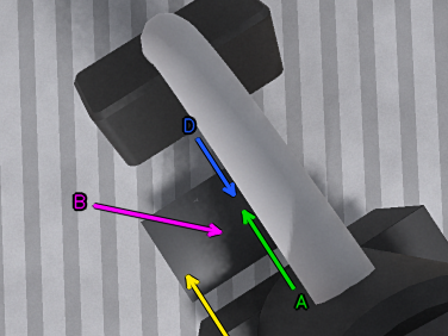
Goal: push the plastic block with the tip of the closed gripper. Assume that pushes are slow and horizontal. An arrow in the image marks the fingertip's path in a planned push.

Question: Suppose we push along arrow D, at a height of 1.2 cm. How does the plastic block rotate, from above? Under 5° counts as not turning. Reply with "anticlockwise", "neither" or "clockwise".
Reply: clockwise
